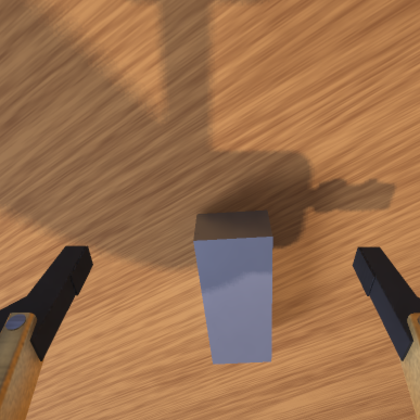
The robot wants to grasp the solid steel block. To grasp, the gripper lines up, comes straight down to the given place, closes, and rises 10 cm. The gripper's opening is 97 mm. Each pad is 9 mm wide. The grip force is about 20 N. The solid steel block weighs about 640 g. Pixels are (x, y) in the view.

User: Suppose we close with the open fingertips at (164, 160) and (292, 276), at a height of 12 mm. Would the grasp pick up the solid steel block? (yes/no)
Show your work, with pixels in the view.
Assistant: Way in: clear.
The fingers overlap it by 9 mm from their tips.
They meet a corner or a slope.
That's too steep for friction to hold.
Answer: no
